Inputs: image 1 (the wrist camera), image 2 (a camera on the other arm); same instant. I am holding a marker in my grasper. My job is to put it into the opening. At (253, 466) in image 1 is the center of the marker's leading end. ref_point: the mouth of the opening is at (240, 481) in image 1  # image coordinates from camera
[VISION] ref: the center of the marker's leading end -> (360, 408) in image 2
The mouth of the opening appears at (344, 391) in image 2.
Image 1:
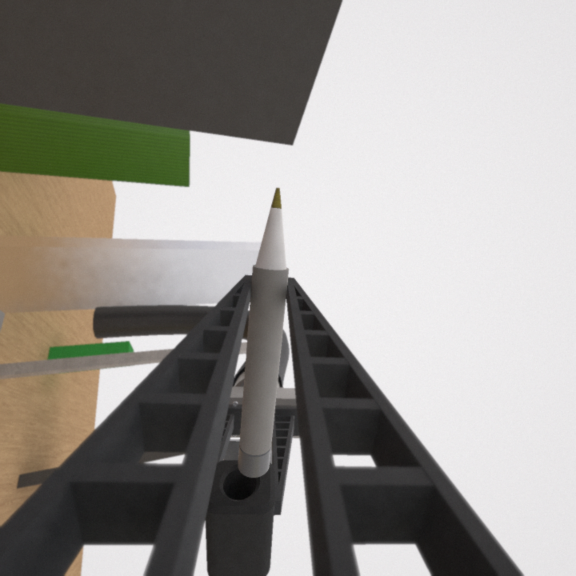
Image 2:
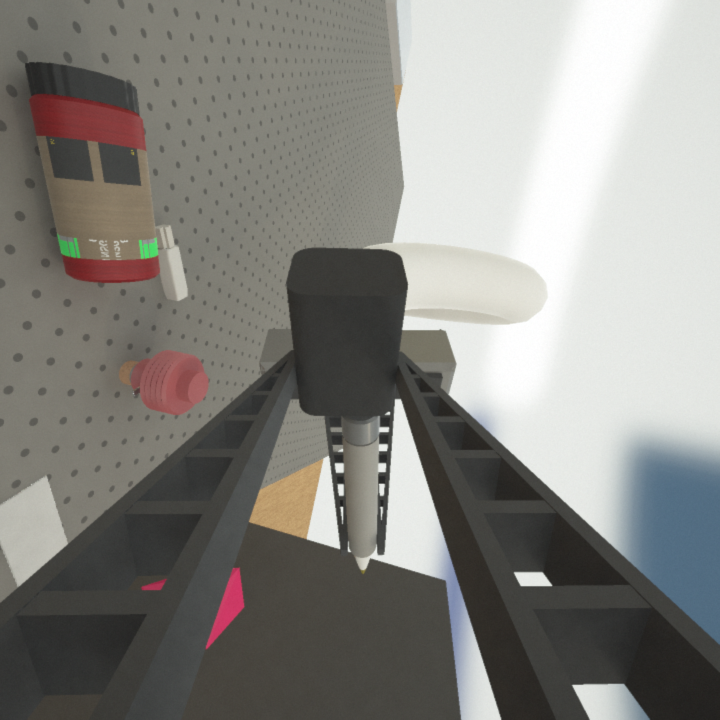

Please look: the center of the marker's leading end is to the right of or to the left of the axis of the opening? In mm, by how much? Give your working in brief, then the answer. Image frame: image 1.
Leading end at (253, 466), opening at (240, 481)
Gap along the axis ≈ 10.2 mm
Pushed straight in, it lands at (253, 481)
Its miss has a component of 13.0 px to the right
Scale that way ≈ 1.97 px/mm
Offset = 13.0 / 1.97 = 6.6 mm
=> Right, 6.6 mm
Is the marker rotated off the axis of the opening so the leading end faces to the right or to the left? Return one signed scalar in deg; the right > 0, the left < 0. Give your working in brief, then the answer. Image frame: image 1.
Leading end at (253, 466)
50 mm back along its center line: (261, 375)
If it were straight, that would be at (256, 381)
The difference has a component of 5.4 px to the right
At about 2.19 px/mm, that's 5.4 / 2.19 = 2.5 mm
Its rear end leans asin(2.5 / 50) = 3° that way, so its leading end points to the left
=> -3
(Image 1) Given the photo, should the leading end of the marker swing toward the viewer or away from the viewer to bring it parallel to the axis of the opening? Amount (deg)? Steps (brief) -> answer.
Leading end at (253, 466)
50 mm back along its center line: (261, 375)
If it were straight, that would be at (256, 381)
The difference has a component of 6.7 px away from the viewer
At about 1.32 px/mm, that's 6.7 / 1.32 = 5.1 mm
Its rear end leans asin(5.1 / 50) = 6° that way, so its leading end points toward the viewer
=> Away, 6°
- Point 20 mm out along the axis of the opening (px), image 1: (240, 450)
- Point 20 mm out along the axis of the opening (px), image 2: (343, 424)
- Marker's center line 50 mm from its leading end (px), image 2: (361, 486)
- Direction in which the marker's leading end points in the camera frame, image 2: [-0.01, -0.82, -0.57]
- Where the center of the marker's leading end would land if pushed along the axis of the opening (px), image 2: (361, 391)
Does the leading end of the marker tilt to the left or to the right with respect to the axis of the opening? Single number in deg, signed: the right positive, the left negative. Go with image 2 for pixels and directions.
-3
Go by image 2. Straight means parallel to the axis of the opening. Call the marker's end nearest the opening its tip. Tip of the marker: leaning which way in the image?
Left
